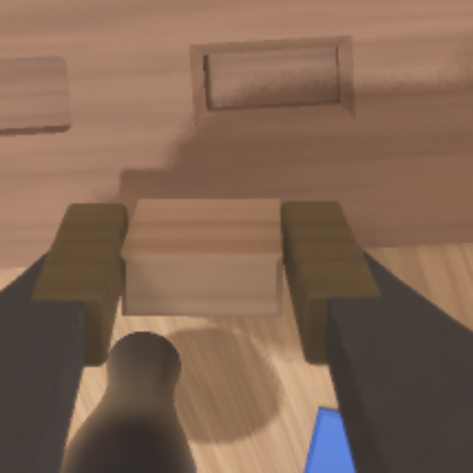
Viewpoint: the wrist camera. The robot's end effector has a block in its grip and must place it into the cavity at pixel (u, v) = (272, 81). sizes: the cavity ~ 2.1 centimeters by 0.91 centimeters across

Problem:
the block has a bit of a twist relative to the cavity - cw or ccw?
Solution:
cw
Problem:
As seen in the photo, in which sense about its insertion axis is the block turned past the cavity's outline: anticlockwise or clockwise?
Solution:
clockwise
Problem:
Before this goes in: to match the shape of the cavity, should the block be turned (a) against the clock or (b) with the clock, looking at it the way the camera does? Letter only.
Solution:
a
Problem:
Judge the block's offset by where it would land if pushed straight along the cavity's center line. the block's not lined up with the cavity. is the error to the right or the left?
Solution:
to the left
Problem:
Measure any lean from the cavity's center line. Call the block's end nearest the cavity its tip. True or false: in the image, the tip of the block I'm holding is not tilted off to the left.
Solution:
True
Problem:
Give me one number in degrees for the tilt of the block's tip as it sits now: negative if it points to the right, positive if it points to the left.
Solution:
-2°
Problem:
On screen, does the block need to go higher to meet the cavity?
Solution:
Yes
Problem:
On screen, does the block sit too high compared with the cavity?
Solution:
No
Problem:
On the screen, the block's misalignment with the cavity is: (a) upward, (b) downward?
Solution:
(b) downward
